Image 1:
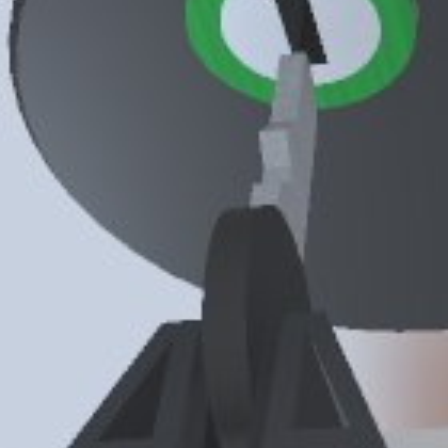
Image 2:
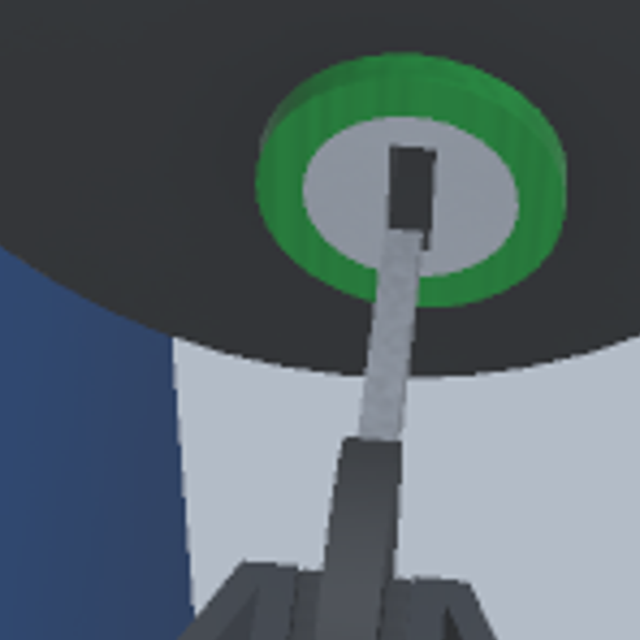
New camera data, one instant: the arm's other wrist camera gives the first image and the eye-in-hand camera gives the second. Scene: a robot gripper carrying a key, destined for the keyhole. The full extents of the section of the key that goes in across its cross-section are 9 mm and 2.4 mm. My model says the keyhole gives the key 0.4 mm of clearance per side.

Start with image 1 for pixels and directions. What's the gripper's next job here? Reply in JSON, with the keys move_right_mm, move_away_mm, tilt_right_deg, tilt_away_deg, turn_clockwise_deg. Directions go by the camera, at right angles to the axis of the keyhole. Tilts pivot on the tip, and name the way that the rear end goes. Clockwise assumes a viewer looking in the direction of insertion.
{"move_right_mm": 0.0, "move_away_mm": -0.1, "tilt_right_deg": 0, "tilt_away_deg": 0, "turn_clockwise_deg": 0}
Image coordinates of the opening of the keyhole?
[300, 27]
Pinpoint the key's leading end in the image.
[296, 64]
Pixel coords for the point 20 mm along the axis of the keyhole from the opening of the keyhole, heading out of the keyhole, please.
[280, 188]
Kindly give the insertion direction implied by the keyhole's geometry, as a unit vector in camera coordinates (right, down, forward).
[0.06, -0.81, 0.58]
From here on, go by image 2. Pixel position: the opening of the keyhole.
[410, 199]
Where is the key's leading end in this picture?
[404, 246]
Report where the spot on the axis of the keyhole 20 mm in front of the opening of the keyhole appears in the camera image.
[384, 416]
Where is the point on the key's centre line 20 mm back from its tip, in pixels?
[376, 471]
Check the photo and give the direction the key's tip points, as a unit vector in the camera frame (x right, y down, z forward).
[0.07, -0.81, 0.58]
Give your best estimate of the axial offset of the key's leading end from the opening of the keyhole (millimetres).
5
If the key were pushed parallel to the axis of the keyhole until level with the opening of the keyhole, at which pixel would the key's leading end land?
[410, 197]
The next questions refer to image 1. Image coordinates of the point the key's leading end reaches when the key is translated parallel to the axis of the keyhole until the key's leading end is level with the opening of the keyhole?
[300, 28]
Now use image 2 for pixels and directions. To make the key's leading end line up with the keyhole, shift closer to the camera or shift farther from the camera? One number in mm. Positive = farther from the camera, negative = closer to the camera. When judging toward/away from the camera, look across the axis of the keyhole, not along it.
0
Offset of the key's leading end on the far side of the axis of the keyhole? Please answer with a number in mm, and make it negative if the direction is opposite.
0
